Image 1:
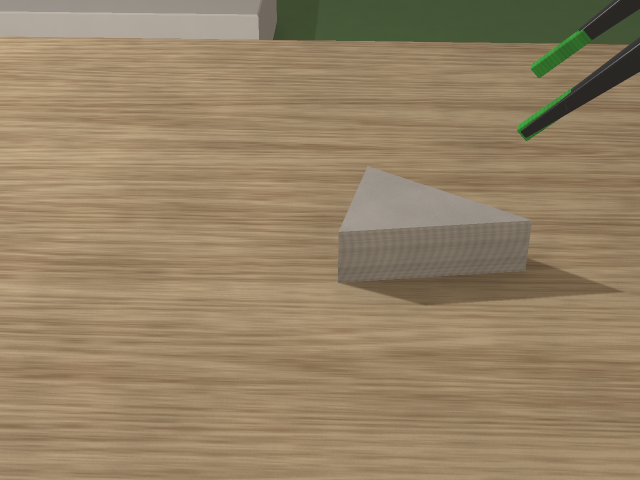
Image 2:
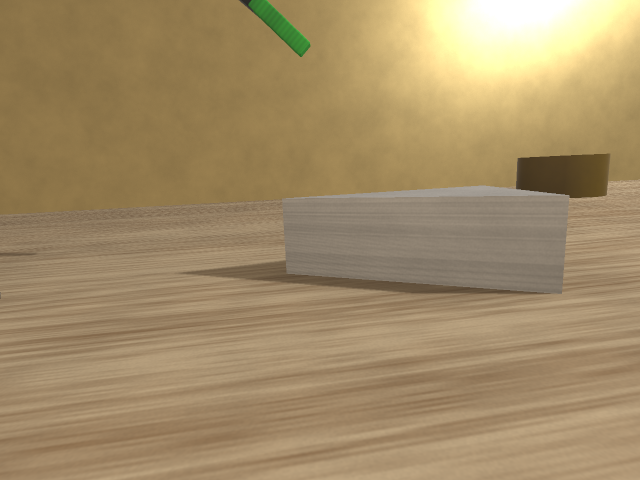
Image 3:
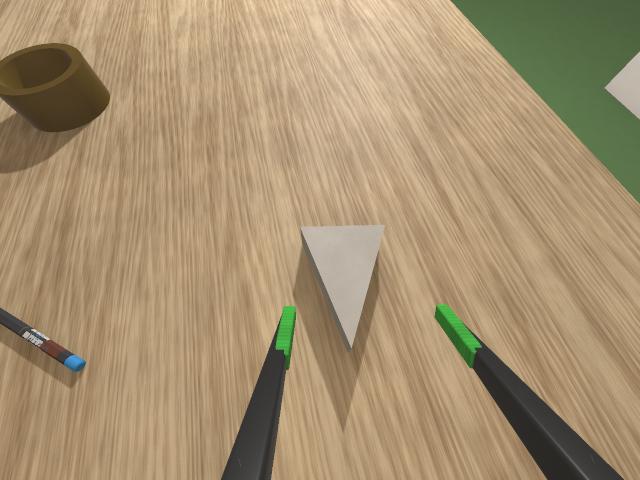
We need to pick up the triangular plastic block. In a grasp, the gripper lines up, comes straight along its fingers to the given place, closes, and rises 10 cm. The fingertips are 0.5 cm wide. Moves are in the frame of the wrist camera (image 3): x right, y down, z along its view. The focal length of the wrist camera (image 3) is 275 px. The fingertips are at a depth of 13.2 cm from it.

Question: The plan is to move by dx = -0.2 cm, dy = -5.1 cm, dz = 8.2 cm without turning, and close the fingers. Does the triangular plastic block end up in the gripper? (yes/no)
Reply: no

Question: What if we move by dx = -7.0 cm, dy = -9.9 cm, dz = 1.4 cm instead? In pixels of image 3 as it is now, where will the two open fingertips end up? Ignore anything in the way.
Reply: [166, 120] and [292, 118]

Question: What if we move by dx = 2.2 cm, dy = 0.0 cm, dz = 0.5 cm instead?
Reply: [341, 309] and [475, 308]

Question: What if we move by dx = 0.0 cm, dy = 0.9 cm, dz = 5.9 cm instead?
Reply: [303, 303] and [399, 302]

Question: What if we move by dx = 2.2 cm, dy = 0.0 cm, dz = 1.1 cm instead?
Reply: [340, 306] and [469, 305]

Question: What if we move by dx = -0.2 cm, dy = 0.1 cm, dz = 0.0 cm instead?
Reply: [292, 314] and [431, 313]

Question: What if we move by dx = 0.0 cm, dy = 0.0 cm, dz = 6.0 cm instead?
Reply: [303, 289] and [398, 288]

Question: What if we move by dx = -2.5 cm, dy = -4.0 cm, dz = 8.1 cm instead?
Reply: [272, 233] and [358, 232]

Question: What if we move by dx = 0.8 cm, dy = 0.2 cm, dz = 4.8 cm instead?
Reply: [314, 295] and [416, 294]
